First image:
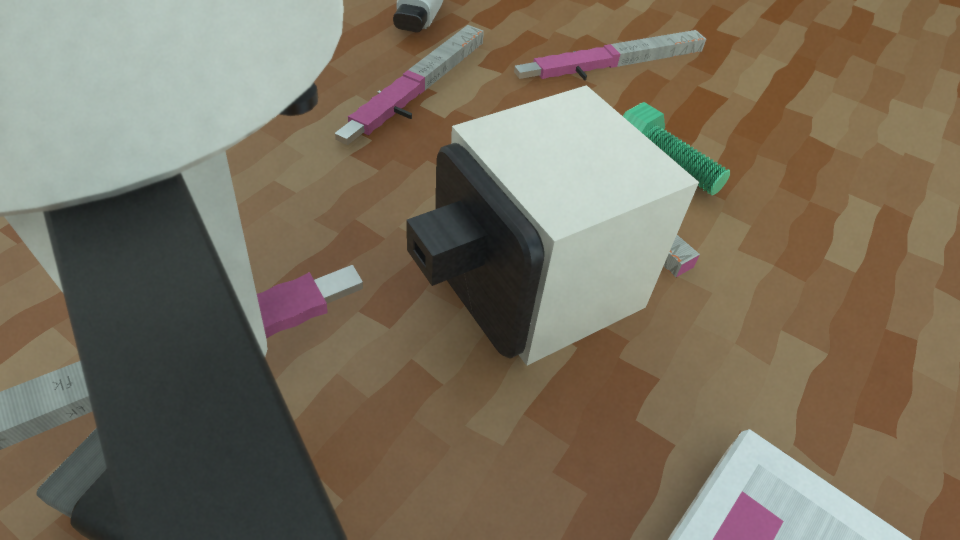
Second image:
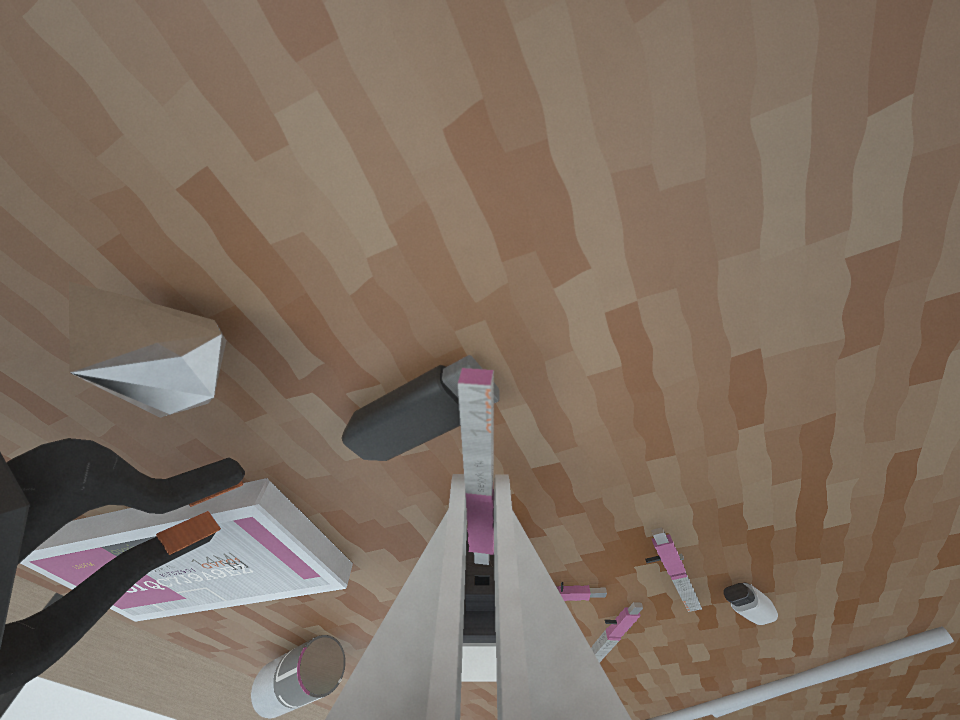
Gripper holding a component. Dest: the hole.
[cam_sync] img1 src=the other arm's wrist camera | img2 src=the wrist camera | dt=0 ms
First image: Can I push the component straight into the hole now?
Not yet. Turn the component 7° anticlockwise, as seen from its rear end. Then slide it straight in.
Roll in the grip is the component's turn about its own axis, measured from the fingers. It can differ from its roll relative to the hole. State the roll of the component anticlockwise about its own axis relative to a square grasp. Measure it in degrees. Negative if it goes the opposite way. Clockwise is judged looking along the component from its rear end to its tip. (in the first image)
-7
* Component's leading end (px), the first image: (357, 276)
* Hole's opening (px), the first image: (419, 253)
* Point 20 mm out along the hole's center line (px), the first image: (316, 292)
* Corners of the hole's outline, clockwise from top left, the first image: (413, 239), (425, 256), (424, 266), (413, 249)
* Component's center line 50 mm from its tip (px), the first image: (45, 402)
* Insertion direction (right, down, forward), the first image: [0.85, -0.35, 0.39]
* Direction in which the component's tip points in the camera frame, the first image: [0.84, -0.37, 0.40]
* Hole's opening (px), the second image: (482, 580)
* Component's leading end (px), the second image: (482, 560)
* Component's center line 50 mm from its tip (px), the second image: (478, 445)
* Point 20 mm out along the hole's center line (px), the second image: (482, 546)
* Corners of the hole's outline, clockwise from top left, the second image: (474, 575), (489, 575), (489, 585), (474, 584)
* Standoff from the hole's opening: 12.2 mm
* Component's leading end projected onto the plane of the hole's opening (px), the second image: (481, 580)
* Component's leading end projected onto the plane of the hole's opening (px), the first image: (419, 253)
